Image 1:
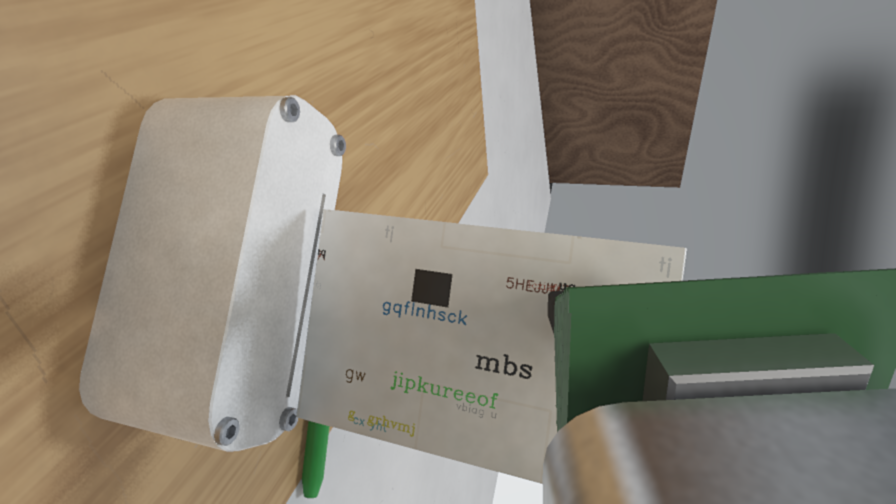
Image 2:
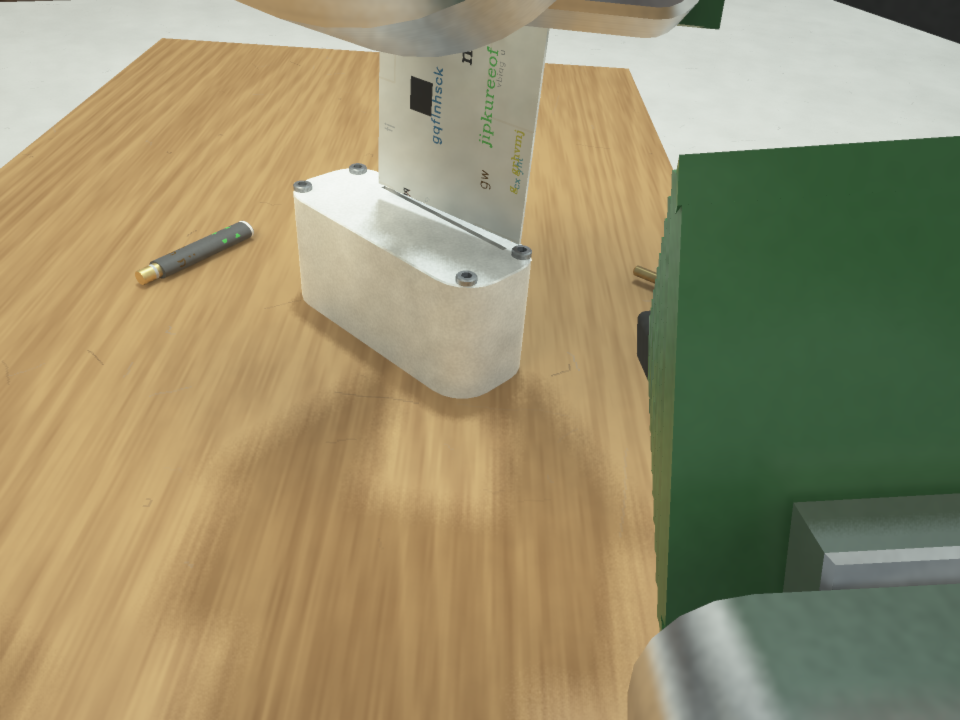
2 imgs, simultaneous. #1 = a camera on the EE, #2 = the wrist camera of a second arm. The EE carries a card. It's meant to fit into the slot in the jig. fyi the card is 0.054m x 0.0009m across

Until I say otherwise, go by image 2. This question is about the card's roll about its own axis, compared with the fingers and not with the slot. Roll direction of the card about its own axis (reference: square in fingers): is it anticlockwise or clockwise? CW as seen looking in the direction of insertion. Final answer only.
Clockwise
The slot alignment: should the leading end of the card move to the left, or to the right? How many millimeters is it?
Left, 2 mm
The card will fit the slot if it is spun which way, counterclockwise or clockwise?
clockwise
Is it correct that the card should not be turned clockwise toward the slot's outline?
No
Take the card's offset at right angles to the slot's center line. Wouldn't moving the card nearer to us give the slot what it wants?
No
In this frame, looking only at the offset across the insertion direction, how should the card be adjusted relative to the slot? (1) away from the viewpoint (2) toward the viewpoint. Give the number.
1
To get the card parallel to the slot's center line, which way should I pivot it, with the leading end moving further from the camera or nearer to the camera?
Nearer
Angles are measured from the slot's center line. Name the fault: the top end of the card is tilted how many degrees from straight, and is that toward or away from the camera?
1.7 degrees toward the camera
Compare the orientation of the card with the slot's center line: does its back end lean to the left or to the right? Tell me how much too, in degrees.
Right, 1.5 degrees
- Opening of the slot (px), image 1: (306, 292)
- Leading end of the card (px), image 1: (310, 312)
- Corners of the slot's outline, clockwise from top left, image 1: (322, 194), (325, 196), (290, 395), (285, 395)
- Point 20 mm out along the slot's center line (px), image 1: (373, 301)
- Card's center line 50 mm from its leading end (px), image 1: (497, 348)
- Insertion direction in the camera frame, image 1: [-0.94, -0.08, 0.33]
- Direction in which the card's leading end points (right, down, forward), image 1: [-0.93, -0.12, 0.34]
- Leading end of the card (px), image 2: (446, 212)
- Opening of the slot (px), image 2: (440, 215)
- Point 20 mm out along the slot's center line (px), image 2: (442, 154)
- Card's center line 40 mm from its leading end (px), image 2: (454, 80)
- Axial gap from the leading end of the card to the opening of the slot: 4 mm
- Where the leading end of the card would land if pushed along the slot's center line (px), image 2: (445, 224)
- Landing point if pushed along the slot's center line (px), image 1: (297, 310)
